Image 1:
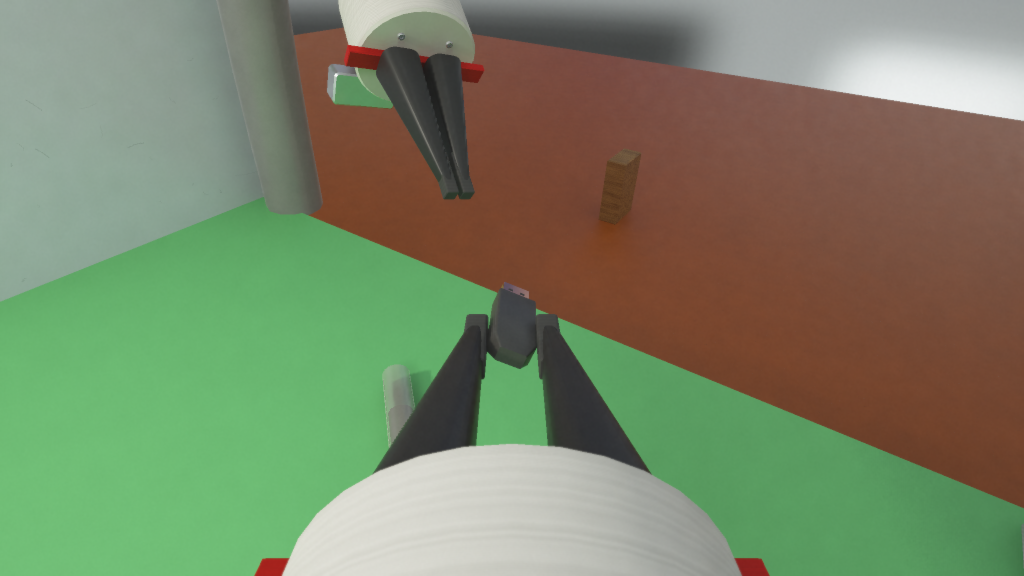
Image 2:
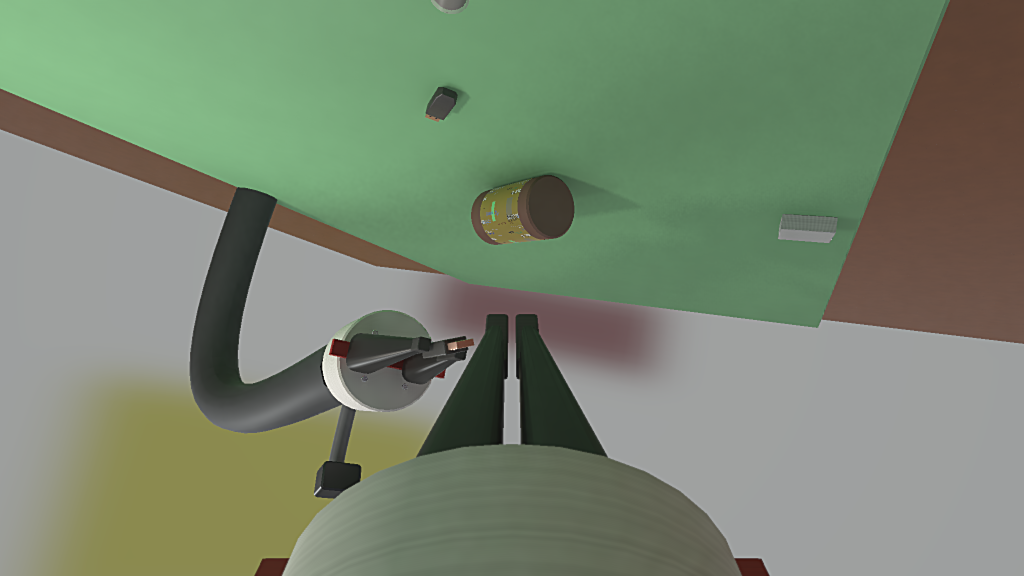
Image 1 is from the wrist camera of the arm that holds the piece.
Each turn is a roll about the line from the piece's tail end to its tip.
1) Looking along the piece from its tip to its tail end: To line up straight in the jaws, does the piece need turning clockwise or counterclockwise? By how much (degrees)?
clockwise, 23°
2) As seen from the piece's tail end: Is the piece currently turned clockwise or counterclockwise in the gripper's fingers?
clockwise
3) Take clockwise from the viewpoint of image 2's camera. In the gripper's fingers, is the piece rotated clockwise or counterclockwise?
counterclockwise
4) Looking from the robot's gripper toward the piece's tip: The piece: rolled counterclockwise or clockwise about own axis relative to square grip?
clockwise
